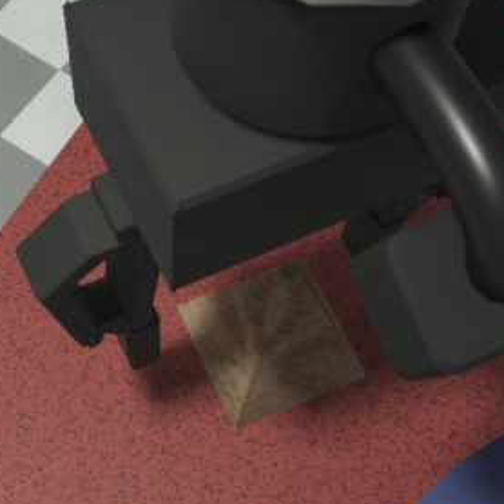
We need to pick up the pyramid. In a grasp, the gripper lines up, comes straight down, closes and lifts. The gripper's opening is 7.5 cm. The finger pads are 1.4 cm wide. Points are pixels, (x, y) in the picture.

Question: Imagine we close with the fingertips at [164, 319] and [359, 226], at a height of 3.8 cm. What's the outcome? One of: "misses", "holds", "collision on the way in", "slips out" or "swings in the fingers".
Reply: holds
